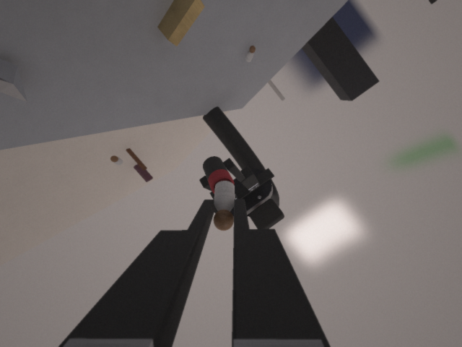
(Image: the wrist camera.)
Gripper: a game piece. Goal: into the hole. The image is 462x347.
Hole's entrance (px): (222, 186)
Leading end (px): (224, 186)
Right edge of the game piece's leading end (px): (233, 185)
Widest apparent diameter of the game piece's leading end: 18 px
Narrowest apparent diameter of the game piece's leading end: 12 px
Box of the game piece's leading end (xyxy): [215, 180, 233, 192]
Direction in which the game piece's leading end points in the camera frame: [0.00, -0.72, 0.70]
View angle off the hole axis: 44°
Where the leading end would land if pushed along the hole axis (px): (223, 184)
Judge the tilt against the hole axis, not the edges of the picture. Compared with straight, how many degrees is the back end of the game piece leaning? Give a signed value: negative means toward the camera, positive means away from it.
+3°
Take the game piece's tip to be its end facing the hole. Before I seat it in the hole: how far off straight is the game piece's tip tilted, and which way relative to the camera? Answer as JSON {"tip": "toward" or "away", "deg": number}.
{"tip": "toward", "deg": 3}
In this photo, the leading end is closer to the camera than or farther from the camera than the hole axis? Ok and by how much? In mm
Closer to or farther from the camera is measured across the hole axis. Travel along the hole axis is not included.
1 mm closer
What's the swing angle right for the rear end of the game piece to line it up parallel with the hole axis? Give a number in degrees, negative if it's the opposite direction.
21
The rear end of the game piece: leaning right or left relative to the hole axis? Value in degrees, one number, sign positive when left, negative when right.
21
